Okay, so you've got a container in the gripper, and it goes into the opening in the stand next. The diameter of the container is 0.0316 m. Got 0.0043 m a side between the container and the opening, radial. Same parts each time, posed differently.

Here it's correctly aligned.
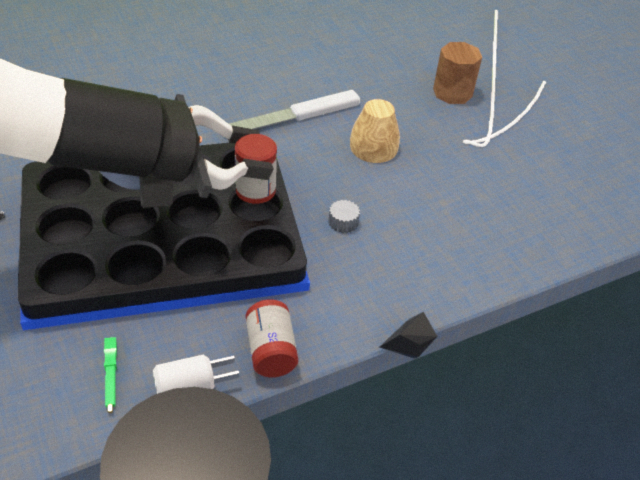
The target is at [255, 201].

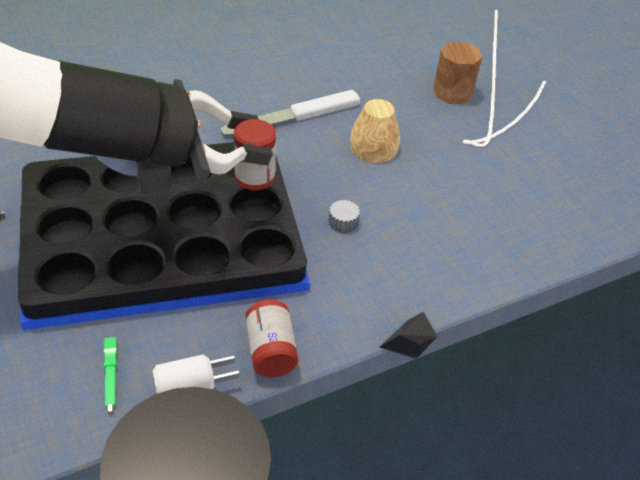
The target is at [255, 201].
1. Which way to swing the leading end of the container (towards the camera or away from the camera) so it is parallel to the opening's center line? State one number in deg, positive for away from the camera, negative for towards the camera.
0
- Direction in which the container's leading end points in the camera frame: [-0.06, 0.69, 0.72]
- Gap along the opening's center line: 23.0 mm

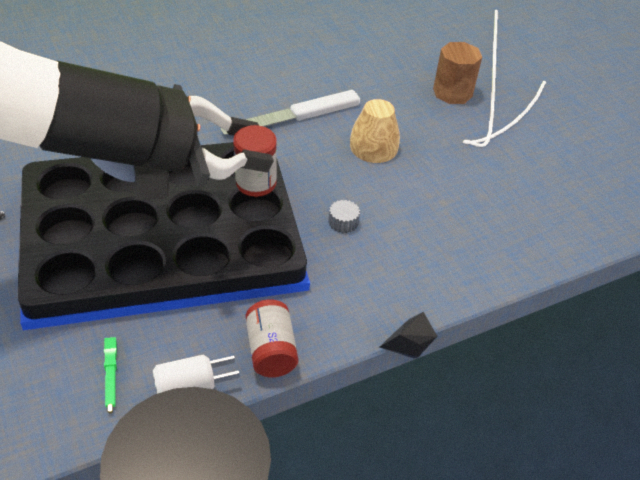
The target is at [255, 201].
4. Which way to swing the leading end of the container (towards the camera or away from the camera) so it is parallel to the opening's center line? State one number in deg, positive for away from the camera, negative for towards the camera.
-4
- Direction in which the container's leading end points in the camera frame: [-0.04, 0.64, 0.77]
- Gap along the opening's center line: 26.4 mm

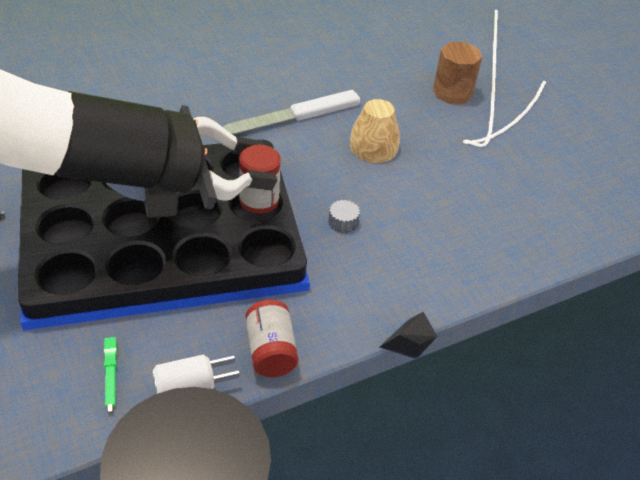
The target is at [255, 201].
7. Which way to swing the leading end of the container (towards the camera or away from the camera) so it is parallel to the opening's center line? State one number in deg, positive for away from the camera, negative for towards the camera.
0
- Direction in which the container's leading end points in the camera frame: [-0.07, 0.69, 0.72]
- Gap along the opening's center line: 0.5 mm

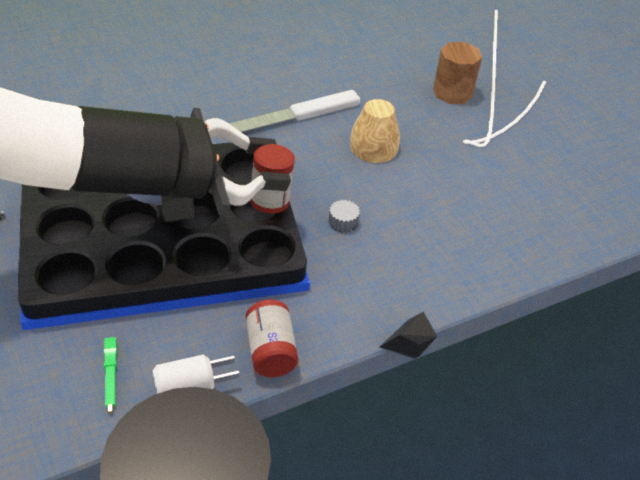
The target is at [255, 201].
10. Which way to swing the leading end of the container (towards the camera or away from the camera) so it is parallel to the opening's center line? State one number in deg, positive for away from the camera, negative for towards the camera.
4
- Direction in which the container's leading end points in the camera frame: [-0.13, 0.74, 0.66]
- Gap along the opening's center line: 1.6 mm

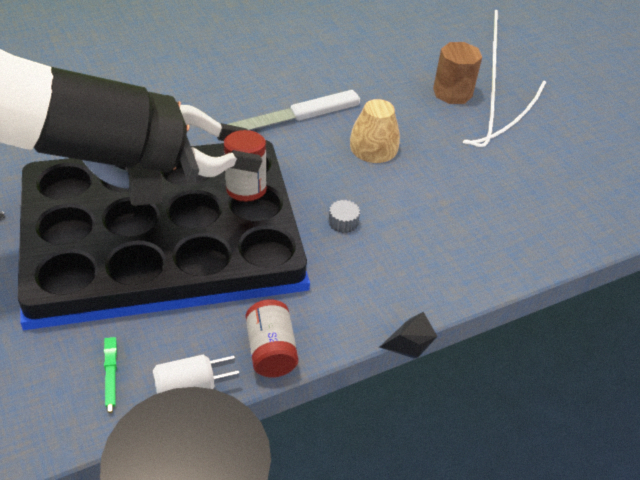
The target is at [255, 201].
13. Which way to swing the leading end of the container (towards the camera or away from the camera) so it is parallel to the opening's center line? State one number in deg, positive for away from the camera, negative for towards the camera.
7
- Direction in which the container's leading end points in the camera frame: [-0.03, 0.78, 0.63]
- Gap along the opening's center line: 12.8 mm

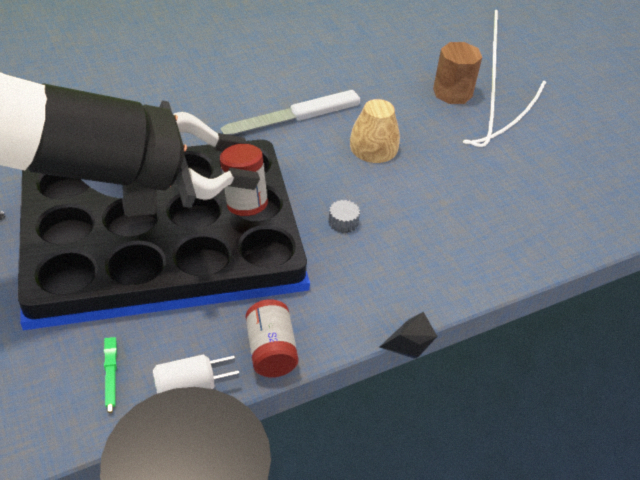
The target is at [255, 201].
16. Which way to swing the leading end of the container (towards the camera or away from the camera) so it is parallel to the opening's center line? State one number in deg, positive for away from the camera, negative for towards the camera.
9
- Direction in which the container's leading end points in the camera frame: [0.05, 0.79, 0.61]
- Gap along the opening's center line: 13.5 mm

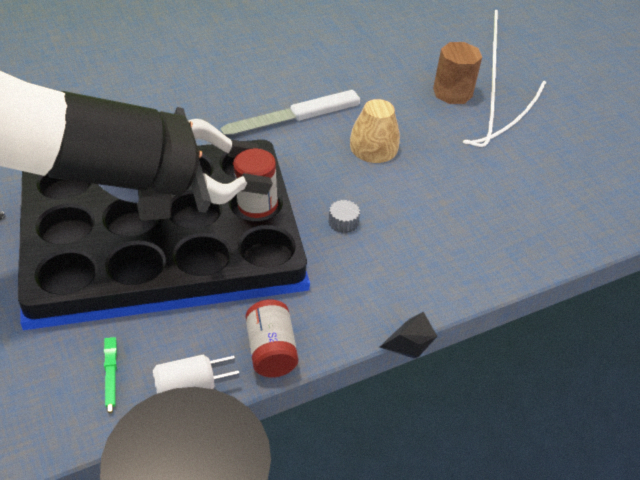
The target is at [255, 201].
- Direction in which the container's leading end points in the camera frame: [0.00, 0.69, 0.73]
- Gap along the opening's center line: 2.6 mm
